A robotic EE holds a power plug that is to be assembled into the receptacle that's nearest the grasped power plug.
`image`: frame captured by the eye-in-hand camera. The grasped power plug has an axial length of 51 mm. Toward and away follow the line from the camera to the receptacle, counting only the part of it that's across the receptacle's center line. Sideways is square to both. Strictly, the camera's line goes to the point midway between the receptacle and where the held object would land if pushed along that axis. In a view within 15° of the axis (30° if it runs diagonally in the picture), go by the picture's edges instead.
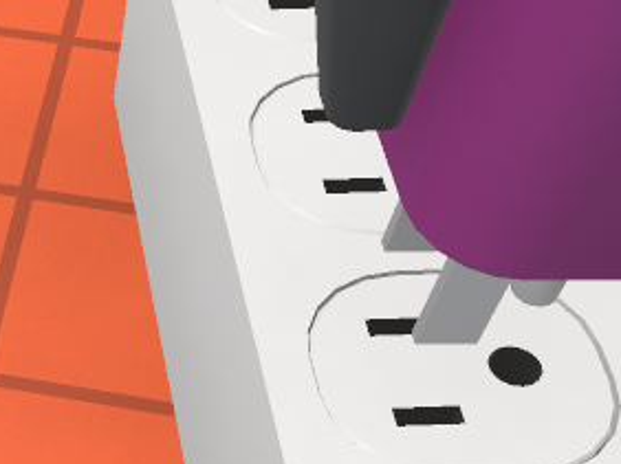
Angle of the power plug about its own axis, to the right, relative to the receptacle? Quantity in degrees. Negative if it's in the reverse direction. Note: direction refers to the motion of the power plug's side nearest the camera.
0
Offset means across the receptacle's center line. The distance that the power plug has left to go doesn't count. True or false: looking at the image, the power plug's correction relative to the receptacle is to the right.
True
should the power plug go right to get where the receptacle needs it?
yes
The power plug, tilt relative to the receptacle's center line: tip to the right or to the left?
left
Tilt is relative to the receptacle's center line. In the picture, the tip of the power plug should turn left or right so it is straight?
right
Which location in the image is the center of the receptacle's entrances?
(461, 368)
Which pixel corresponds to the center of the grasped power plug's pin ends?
(475, 293)
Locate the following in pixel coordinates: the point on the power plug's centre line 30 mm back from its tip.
(602, 48)
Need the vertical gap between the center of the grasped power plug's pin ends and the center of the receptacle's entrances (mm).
11.2 mm
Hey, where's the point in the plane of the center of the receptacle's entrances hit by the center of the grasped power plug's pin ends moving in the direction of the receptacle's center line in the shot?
(443, 365)
